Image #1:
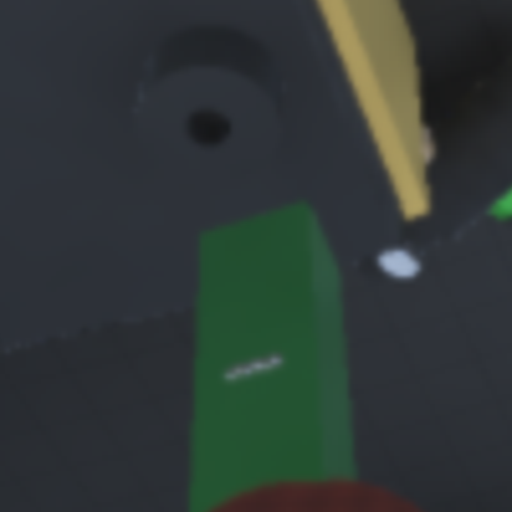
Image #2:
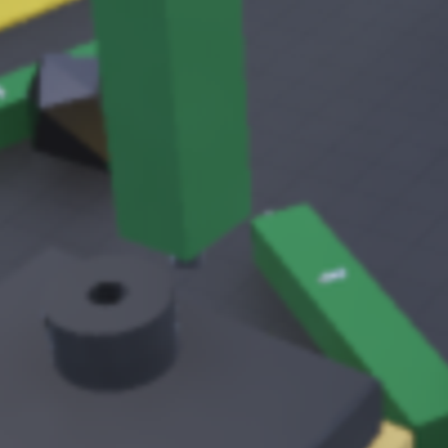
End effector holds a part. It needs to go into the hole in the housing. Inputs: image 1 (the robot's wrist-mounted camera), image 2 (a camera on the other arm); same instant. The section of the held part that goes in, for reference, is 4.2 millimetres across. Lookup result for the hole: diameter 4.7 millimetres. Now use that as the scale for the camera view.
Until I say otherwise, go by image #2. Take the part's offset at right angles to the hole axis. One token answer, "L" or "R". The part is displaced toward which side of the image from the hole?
R
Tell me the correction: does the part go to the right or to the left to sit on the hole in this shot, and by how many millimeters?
To the left, 10 millimeters
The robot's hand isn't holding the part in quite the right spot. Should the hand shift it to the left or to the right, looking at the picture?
It should shift it to the left.
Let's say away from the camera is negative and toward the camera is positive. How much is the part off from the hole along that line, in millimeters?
+4 mm
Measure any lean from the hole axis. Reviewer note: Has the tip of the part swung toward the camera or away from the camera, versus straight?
The tip has swung 3° toward the camera.
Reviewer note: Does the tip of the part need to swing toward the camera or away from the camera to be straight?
The tip needs to swing 3° away from the camera.
